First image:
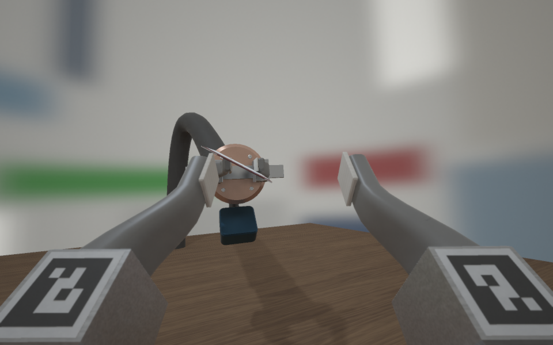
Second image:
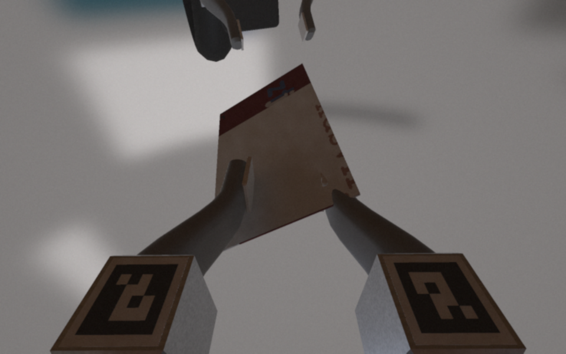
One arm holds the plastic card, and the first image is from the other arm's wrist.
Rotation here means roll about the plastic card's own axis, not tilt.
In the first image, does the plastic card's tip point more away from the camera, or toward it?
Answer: toward
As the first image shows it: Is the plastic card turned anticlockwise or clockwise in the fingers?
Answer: clockwise
